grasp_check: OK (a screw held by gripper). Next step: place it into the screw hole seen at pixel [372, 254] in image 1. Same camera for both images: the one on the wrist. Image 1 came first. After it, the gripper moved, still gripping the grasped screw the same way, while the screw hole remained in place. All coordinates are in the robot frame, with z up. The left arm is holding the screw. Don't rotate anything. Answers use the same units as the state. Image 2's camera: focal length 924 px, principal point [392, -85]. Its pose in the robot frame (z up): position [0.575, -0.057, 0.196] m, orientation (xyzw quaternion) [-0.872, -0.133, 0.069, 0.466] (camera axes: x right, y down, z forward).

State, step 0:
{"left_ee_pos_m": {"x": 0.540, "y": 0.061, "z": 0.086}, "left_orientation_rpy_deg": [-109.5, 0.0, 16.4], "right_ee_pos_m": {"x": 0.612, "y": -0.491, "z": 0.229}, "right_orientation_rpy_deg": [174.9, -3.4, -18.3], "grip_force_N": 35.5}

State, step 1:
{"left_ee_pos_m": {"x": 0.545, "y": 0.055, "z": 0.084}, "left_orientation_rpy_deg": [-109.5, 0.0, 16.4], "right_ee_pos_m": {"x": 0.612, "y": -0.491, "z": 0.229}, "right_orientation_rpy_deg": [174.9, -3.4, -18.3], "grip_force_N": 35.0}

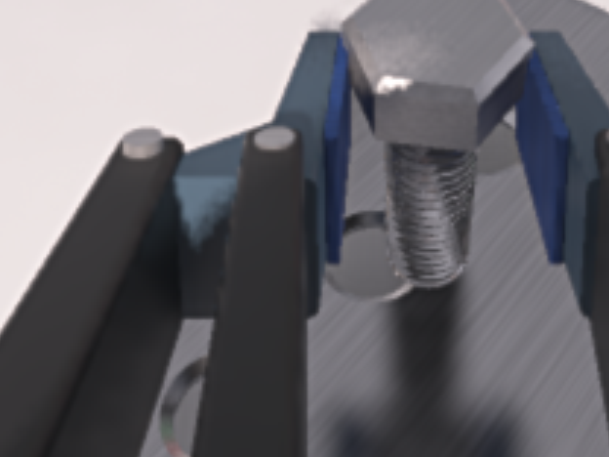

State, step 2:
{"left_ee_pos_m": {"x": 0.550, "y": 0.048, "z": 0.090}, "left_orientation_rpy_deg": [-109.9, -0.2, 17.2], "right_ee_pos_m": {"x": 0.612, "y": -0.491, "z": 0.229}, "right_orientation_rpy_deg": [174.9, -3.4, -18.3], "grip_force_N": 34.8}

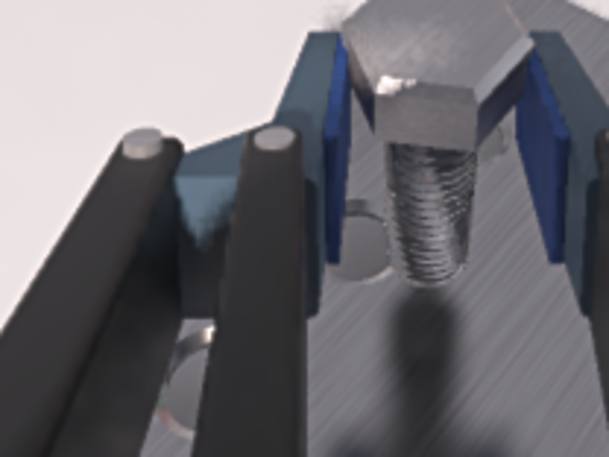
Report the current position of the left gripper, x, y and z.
{"x": 0.550, "y": 0.048, "z": 0.090}

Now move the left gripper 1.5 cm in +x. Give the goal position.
{"x": 0.565, "y": 0.048, "z": 0.090}
